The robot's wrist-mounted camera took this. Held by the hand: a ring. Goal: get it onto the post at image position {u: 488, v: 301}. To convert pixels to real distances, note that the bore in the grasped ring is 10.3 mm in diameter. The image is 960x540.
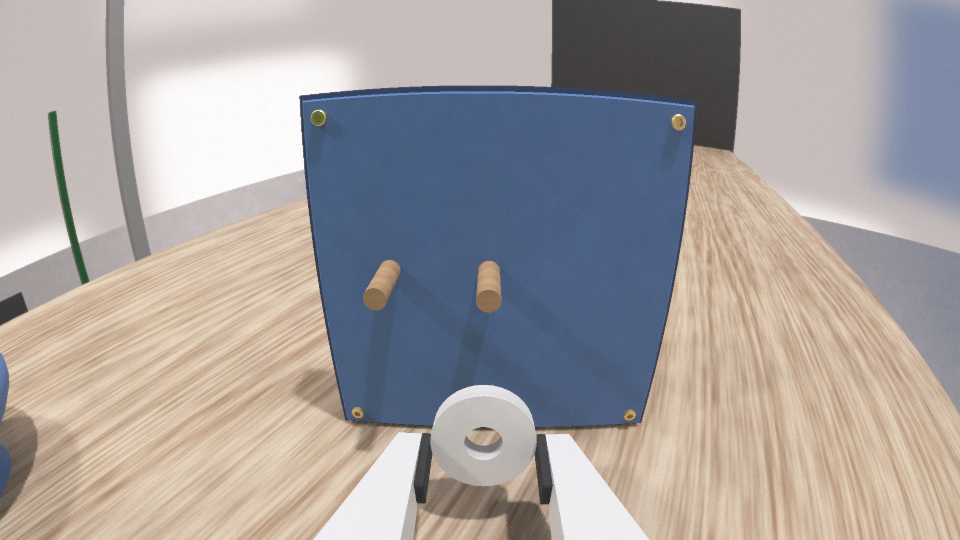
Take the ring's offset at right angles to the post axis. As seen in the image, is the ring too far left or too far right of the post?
Too far left
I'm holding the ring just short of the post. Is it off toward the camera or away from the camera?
It's off away from the camera.
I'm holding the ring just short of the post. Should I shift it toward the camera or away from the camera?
I should shift it toward the camera.
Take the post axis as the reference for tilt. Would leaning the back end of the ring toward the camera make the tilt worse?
Yes
